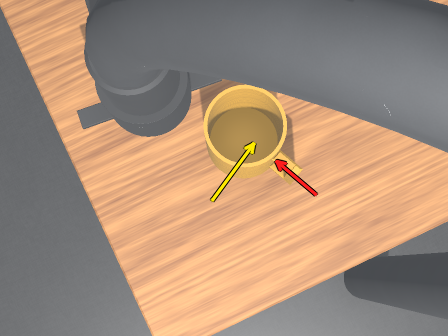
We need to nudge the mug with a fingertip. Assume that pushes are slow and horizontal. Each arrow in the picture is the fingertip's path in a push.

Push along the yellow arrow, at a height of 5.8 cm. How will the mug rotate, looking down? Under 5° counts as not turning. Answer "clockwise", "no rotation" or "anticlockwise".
anticlockwise
